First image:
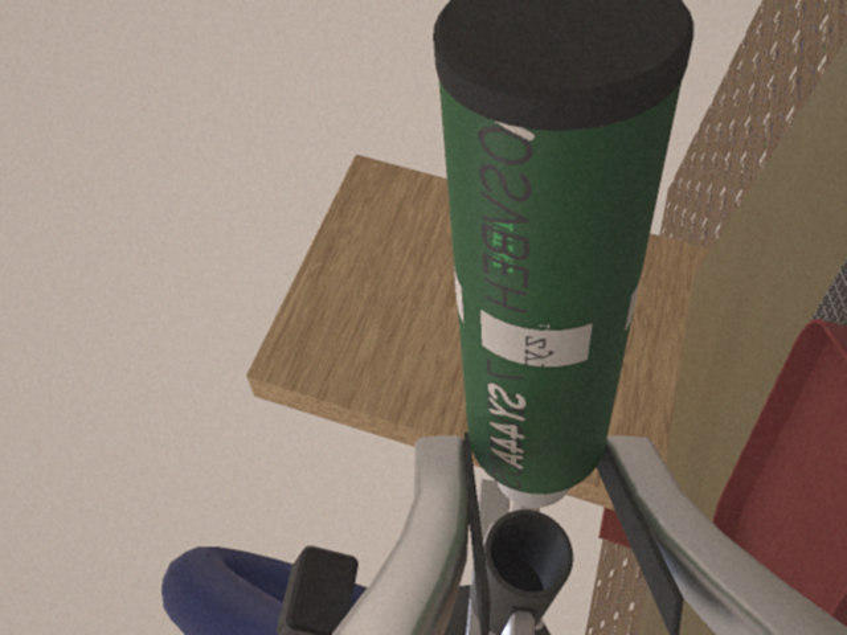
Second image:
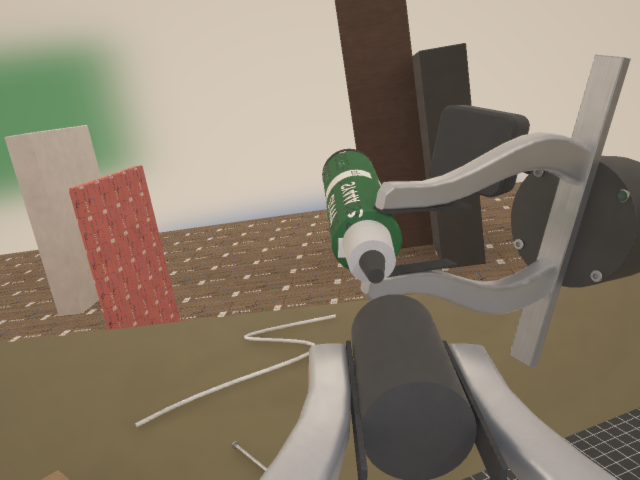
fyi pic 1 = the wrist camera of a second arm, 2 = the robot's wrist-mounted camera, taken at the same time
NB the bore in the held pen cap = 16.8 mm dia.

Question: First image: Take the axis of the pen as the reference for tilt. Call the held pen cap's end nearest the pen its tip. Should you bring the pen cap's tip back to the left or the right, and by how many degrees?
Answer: The left, 7°
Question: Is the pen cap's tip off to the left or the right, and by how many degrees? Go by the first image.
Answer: The right, 7°
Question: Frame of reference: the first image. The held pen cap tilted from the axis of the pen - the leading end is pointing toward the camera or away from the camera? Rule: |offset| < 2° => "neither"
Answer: Toward
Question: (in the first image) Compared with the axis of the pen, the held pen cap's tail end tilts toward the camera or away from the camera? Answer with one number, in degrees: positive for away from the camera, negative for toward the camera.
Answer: 3
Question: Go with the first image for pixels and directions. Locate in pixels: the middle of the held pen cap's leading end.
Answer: (529, 551)
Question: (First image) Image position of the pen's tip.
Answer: (532, 493)
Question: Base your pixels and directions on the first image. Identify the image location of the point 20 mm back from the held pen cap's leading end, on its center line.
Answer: (516, 578)
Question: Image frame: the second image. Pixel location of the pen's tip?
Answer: (376, 276)
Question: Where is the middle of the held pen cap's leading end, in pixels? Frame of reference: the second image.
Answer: (392, 332)
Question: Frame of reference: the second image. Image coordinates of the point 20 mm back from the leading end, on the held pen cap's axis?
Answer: (404, 378)
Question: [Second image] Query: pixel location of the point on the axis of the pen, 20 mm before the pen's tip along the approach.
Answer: (386, 315)
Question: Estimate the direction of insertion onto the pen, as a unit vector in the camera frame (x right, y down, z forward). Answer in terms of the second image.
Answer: [-0.04, -0.41, 0.91]
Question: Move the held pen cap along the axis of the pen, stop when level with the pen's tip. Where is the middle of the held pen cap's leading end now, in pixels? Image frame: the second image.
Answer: (377, 276)
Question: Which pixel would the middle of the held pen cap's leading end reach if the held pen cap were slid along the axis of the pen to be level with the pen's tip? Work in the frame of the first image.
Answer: (532, 495)
